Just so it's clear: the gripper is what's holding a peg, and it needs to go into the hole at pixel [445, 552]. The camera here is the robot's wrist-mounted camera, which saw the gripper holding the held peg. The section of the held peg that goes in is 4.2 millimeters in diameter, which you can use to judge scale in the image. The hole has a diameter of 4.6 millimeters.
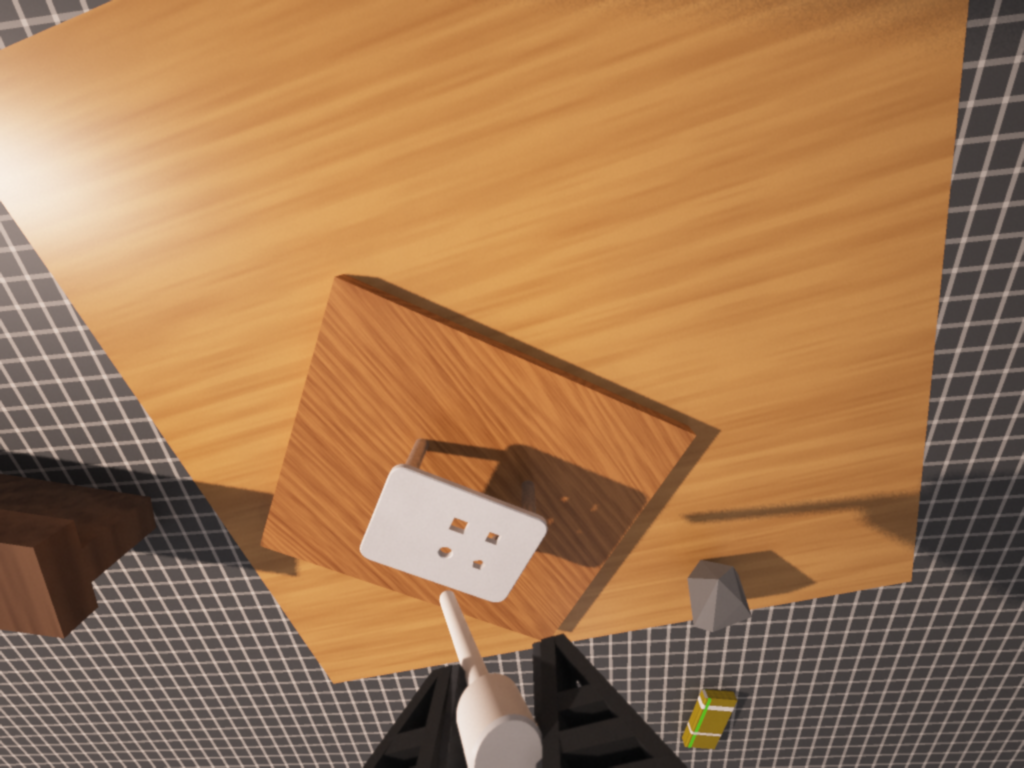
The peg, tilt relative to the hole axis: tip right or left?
left
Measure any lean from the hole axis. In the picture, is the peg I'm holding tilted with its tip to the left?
Yes
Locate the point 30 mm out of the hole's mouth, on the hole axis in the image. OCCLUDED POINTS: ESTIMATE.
(426,638)
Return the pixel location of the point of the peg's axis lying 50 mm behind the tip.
(490,710)
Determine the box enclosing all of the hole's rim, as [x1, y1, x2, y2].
[438, 547, 452, 558]
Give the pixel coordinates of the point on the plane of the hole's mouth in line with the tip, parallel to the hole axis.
(458,541)
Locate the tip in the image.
(447,598)
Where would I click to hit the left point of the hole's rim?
(438,551)
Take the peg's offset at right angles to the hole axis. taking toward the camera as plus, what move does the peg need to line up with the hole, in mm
-5.6 mm
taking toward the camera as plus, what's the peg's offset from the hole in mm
+5.6 mm
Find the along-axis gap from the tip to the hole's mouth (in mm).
21.7 mm
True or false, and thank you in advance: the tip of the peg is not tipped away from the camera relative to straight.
False
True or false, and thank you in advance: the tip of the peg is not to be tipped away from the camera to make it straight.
True
